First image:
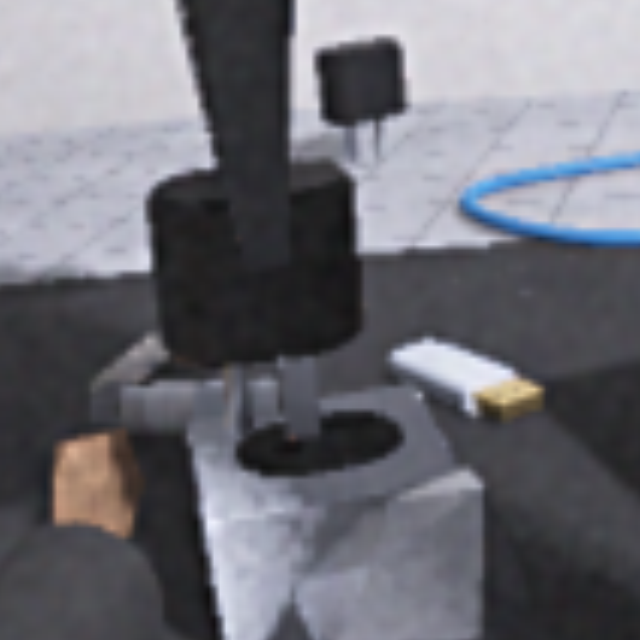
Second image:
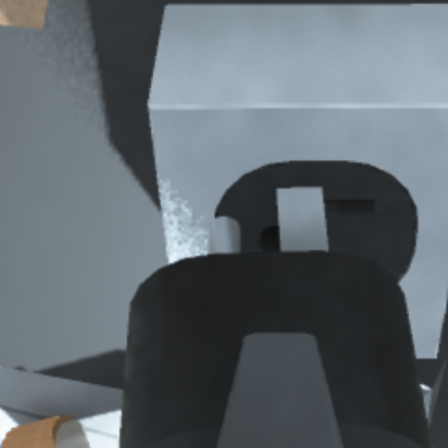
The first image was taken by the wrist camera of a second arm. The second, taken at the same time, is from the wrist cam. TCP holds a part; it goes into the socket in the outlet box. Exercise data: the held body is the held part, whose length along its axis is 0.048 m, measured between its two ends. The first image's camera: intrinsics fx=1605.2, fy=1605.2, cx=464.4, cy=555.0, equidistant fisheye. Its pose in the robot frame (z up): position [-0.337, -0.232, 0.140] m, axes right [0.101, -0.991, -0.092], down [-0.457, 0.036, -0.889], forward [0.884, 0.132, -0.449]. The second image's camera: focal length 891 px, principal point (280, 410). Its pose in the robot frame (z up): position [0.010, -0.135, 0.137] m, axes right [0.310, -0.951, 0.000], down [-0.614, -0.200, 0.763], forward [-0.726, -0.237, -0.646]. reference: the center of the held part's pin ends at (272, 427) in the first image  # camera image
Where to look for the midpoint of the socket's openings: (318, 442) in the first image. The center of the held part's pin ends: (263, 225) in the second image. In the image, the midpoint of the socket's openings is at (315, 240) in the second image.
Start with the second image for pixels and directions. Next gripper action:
Tilt the part's back end 2° left and 3° to the near side, pivoting on its leading end. Move the part 7.7 mm right and 5.1 mm to the far side. Then guide it straight in.
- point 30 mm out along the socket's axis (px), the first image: (297, 287)
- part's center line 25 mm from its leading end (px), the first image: (259, 300)
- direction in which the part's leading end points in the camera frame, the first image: [0.04, 0.87, 0.49]
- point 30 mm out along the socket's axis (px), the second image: (321, 386)
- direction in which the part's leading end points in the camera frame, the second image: [-0.04, -0.80, 0.60]
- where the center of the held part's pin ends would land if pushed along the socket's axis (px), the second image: (263, 214)
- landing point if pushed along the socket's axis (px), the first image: (274, 440)
